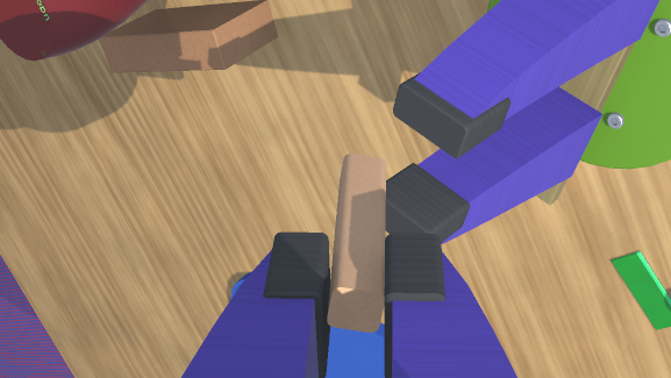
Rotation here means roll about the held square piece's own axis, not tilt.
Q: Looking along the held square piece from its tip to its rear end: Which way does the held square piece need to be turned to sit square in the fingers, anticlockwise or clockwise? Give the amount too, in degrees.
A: 10 degrees clockwise
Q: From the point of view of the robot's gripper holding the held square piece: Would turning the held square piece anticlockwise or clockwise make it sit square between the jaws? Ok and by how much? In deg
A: 10 degrees anticlockwise
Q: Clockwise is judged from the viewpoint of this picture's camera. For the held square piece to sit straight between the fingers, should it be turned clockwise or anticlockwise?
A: anticlockwise
